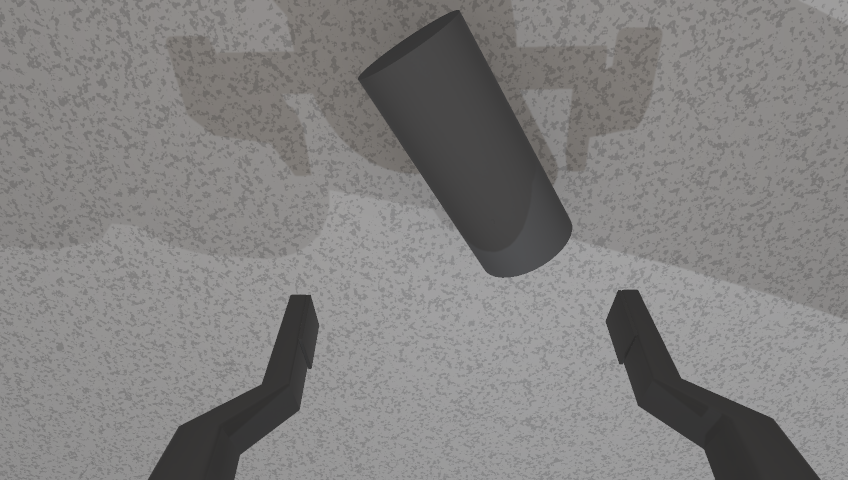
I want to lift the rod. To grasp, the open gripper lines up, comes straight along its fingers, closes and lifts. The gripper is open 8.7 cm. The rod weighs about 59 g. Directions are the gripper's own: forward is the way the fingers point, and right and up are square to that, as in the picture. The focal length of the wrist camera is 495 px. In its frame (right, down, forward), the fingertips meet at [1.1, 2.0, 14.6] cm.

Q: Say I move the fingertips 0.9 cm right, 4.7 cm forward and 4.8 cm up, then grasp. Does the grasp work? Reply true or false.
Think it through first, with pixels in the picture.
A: Open fingertips: [342, 82] and [639, 77]
Their height above the table: 1.3 cm
Way in: clear.
The fingers overlap it by 2.3 cm from their tips.
Width at the pads: 4.2 cm
Once gripped, the pads press on it about 10° from head-on.
Weight: about 59 g
Center of mass: [472, 154]
The pads can hold that.
Answer: true
